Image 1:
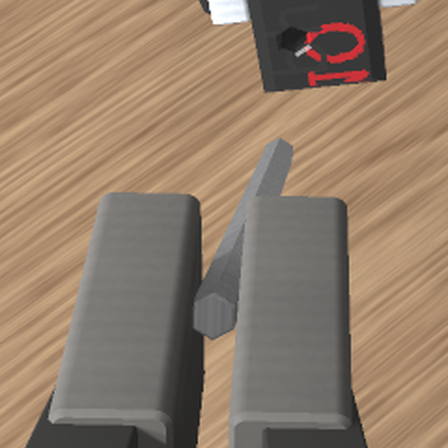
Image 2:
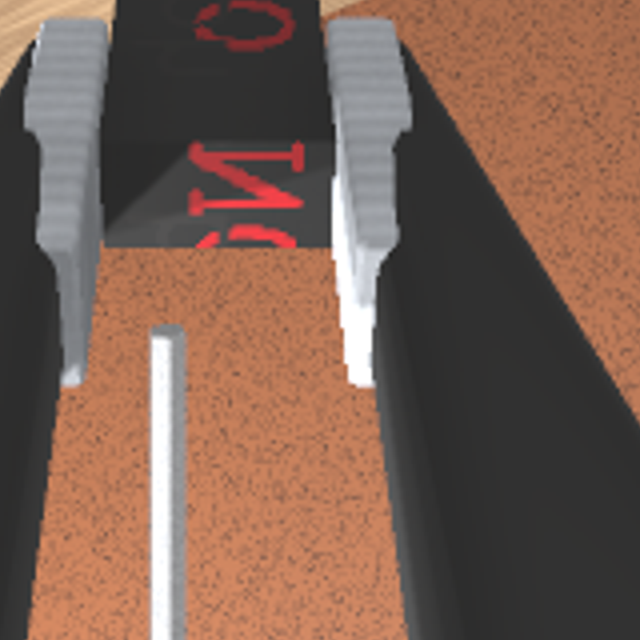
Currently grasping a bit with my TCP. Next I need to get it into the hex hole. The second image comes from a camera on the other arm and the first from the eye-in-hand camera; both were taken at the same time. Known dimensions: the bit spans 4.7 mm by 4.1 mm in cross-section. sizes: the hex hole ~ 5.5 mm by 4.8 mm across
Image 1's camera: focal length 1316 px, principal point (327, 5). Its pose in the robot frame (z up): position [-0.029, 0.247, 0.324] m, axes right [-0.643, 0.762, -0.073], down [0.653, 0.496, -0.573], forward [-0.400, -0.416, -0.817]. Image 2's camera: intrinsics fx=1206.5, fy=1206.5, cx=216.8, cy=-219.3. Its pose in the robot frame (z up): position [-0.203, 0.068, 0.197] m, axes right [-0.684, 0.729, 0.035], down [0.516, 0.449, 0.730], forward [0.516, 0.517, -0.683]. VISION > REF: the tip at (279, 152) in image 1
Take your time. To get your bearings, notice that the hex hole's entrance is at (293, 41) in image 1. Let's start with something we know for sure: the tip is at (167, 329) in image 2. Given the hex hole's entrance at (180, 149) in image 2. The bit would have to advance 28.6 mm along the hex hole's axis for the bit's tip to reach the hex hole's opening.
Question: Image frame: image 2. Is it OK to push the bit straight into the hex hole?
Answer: No. Tilt the bit's rear end 28.9° away from the camera, pivoting on its tip. Roll it 8.5° counterclockwise, as seen from its rear end. Shift the bit 0.0019 m right. Then slide it straight in.
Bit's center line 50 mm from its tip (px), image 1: (244, 238)
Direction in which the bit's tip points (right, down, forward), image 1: [0.05, -0.09, 0.99]
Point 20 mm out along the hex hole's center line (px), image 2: (182, 280)
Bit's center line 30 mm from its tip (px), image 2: (168, 587)
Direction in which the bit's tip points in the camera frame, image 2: [0.00, -1.00, 0.05]
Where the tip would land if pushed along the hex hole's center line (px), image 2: (163, 147)
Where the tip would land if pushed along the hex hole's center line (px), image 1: (282, 44)
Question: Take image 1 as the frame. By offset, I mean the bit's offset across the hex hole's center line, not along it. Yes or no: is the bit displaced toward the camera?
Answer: No
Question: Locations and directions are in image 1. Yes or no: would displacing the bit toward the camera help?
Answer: Yes
